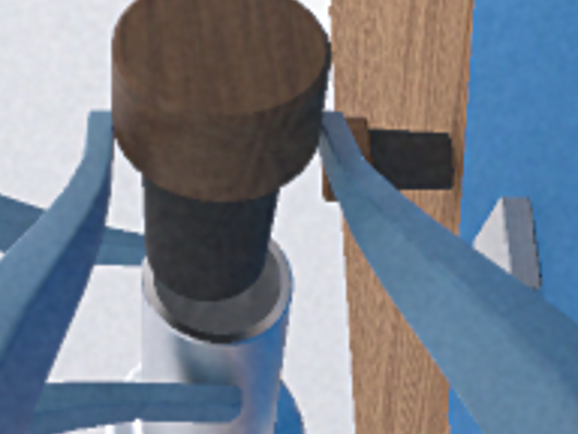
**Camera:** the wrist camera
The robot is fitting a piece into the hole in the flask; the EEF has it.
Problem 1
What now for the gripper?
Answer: Shift the piece 0.2 cm right and 0.5 cm farther from the camera. Then guide it straight in.
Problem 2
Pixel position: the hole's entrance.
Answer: (217,275)
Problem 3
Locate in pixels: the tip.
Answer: (205,247)
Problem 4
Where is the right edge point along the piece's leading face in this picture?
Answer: (266,254)
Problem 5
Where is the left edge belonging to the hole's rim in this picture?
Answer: (153,269)
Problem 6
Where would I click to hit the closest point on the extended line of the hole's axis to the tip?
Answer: (220,225)
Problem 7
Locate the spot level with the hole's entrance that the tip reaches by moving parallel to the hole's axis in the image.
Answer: (202,297)
